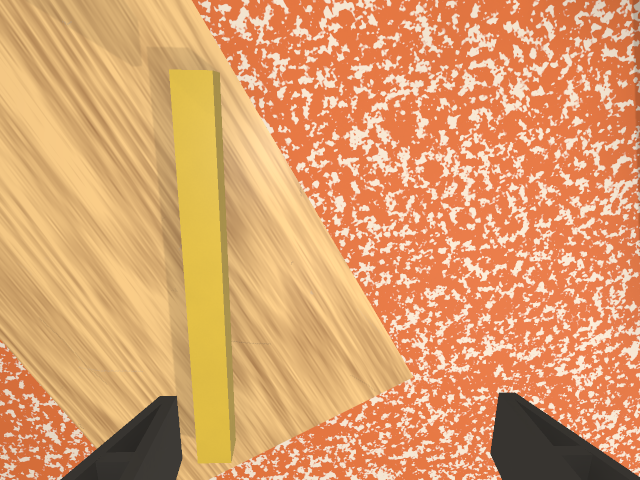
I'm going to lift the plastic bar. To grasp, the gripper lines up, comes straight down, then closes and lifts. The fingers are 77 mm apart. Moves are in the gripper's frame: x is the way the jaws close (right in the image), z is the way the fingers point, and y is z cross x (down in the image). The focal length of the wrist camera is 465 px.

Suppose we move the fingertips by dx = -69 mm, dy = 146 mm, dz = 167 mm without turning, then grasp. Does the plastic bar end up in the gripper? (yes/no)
yes

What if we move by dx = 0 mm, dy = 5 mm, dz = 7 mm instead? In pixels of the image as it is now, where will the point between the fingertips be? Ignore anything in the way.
[336, 425]

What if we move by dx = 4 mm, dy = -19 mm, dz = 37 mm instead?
[346, 292]

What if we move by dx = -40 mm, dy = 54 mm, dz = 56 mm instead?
[224, 447]

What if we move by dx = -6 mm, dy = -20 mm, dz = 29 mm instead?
[314, 300]
